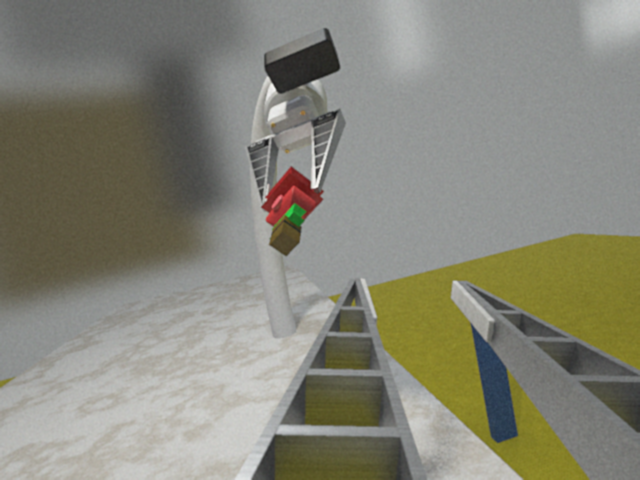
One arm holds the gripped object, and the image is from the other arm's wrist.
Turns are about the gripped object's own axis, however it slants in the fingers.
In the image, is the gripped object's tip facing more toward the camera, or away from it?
Toward
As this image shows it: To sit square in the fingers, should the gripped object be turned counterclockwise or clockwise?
Clockwise
